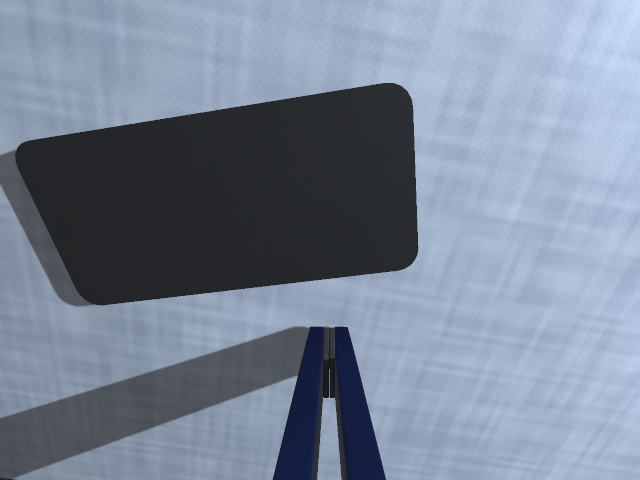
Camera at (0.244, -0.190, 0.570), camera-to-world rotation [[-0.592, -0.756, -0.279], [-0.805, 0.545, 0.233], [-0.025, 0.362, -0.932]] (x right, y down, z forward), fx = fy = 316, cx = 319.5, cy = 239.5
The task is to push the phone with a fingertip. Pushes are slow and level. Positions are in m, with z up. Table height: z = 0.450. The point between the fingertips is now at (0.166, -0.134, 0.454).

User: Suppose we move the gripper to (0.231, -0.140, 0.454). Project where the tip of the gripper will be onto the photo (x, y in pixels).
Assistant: (243, 229)

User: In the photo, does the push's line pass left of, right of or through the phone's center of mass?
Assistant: Through it

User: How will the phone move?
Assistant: It slides along with almost no turn.

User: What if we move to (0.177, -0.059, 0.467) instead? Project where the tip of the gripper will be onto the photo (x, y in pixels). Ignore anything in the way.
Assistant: (183, 425)

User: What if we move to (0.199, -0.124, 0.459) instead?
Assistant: (263, 314)

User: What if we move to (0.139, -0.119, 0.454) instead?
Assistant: (335, 398)
